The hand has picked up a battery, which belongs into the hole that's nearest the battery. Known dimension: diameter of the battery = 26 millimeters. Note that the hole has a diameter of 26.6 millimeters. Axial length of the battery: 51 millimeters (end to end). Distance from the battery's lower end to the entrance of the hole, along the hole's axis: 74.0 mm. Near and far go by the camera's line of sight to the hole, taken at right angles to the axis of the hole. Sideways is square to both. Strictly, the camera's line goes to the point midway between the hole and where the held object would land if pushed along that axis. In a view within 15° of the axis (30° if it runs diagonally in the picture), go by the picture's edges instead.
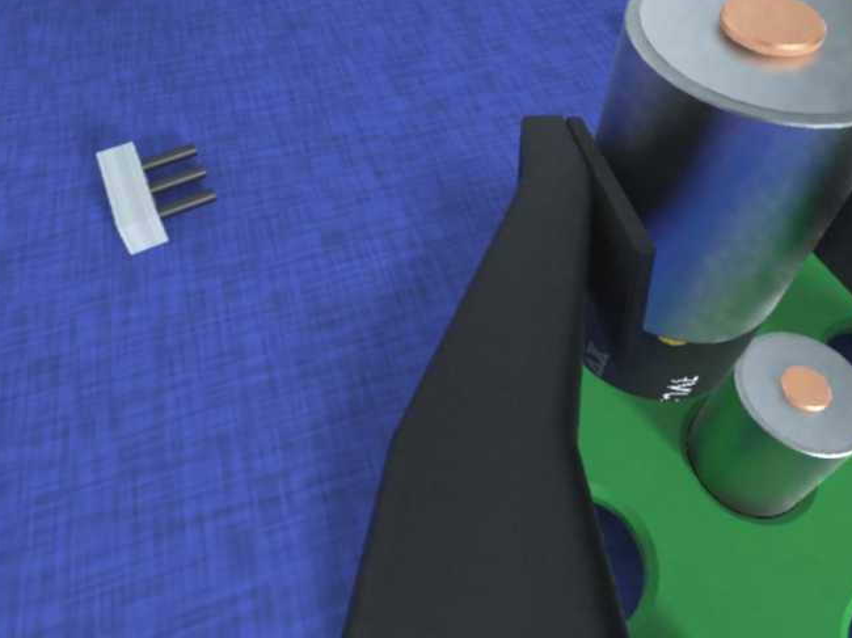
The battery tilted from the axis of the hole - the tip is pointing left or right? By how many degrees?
right, 0.2 degrees

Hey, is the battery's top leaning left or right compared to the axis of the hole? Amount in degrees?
left, 0.2 degrees

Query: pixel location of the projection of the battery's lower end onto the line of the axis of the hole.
(677, 399)

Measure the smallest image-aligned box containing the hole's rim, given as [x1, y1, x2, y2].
[521, 489, 649, 630]

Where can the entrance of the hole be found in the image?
(584, 555)

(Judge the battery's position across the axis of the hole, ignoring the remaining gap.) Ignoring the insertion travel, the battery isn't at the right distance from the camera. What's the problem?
It's too far from the camera.

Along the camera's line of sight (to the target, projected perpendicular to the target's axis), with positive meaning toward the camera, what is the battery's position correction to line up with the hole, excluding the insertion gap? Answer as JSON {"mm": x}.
{"mm": 9.4}

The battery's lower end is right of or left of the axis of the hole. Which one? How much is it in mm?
left, 8.4 mm

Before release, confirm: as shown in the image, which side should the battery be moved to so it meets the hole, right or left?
Right

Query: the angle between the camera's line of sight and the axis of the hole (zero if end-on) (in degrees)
18.1 degrees

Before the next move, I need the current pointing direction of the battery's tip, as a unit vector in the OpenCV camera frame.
[0.00, 0.69, 0.72]

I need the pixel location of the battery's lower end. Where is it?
(645, 316)

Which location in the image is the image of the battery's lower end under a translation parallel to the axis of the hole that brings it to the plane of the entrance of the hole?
(569, 493)
